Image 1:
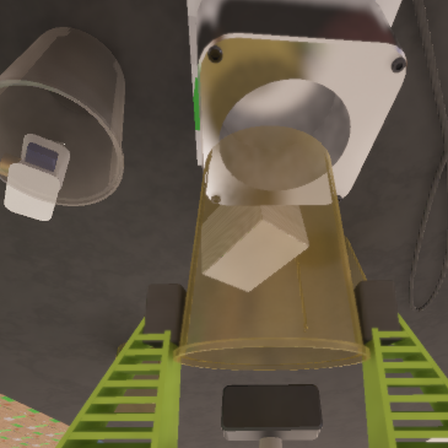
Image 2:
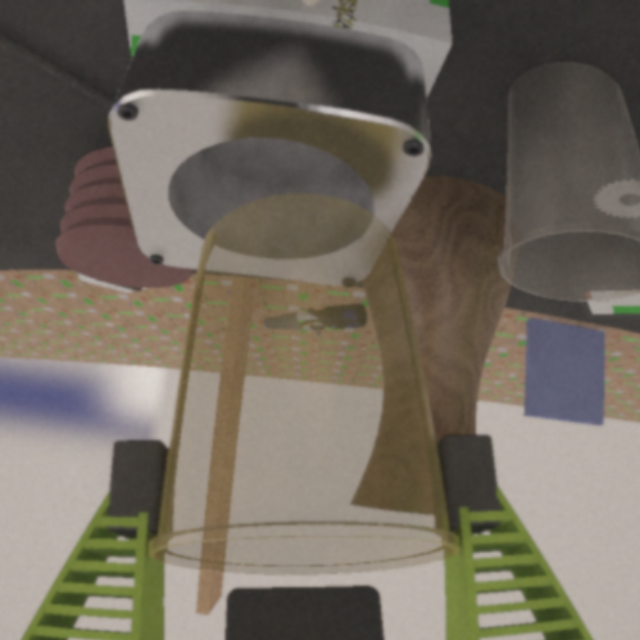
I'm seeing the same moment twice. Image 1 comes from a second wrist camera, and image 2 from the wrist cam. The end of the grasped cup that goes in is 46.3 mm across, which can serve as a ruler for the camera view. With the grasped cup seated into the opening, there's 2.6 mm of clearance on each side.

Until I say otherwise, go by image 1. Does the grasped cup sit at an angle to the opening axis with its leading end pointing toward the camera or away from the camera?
toward

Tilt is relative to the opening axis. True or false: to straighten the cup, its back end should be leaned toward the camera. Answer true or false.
true

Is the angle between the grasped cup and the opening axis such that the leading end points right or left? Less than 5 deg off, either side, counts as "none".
right

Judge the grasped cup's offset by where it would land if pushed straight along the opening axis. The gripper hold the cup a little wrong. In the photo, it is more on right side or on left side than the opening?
Left side

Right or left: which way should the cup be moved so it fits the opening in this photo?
right

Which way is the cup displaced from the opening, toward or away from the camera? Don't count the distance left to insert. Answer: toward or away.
toward

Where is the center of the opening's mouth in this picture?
[284, 144]

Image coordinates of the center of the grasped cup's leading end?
[267, 173]

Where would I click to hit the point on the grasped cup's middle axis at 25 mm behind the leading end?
[268, 234]

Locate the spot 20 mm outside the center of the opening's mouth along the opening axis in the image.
[291, 182]

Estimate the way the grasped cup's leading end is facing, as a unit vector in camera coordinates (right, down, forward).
[-0.01, -0.94, 0.33]

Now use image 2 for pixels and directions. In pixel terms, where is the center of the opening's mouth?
[270, 207]

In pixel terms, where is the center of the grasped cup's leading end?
[299, 262]

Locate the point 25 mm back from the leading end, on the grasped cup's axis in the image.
[301, 355]

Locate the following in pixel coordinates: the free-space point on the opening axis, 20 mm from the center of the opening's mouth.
[261, 276]

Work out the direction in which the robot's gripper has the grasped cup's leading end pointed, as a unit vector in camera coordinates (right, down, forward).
[-0.01, -0.94, 0.33]

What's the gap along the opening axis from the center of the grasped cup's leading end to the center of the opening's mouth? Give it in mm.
15.2 mm

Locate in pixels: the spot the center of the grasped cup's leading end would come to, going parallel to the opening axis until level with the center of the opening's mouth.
[304, 210]

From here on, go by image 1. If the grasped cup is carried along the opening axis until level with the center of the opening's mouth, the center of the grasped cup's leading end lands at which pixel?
[263, 145]
